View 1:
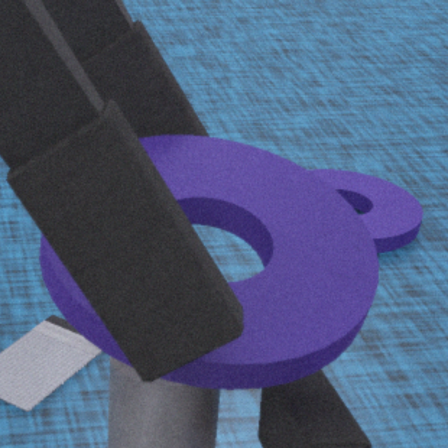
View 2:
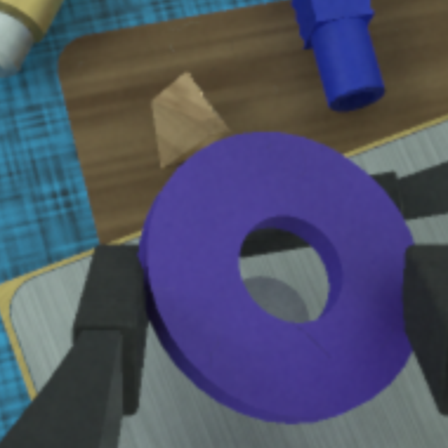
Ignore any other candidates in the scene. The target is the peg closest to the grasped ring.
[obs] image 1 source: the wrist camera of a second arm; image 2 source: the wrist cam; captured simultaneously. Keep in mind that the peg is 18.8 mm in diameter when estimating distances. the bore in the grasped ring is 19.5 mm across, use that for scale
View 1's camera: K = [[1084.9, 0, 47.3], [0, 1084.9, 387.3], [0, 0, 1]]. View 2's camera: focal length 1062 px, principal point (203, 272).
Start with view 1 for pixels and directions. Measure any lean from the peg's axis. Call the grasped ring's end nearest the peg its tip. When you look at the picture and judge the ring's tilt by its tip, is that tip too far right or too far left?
The tip is too far left.

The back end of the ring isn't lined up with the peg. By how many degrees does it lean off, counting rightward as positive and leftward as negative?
+8°

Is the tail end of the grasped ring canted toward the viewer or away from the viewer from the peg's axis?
Toward

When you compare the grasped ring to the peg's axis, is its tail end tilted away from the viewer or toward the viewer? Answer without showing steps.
Toward

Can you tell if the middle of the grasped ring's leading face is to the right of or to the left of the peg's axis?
Right

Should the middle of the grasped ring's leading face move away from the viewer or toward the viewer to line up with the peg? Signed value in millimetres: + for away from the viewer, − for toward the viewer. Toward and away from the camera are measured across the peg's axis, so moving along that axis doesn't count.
+2.2

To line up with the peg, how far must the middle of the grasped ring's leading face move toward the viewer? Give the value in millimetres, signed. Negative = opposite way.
-2.2
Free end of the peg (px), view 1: (166, 359)
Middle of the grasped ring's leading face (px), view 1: (203, 265)
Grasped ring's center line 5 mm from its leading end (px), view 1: (209, 241)
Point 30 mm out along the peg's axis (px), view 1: (176, 185)
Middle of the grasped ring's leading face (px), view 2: (278, 279)
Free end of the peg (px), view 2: (261, 324)
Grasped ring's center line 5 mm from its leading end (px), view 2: (290, 269)
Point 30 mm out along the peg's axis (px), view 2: (270, 293)
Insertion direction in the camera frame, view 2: [0.00, 0.21, 0.98]
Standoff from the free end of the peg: 17.9 mm
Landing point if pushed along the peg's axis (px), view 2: (272, 298)
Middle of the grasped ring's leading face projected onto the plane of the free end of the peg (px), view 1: (196, 366)

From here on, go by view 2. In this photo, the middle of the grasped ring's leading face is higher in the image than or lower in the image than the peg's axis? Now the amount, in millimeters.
Higher, 5.0 mm

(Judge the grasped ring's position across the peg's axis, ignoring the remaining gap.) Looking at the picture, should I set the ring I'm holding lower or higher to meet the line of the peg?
lower
